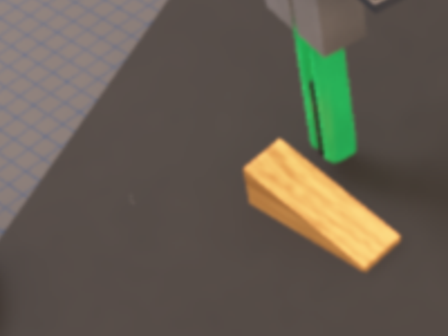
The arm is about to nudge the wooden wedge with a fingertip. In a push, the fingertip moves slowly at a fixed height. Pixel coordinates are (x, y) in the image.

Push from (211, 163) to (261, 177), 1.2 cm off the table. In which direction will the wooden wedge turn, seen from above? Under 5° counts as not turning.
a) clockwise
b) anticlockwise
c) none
c
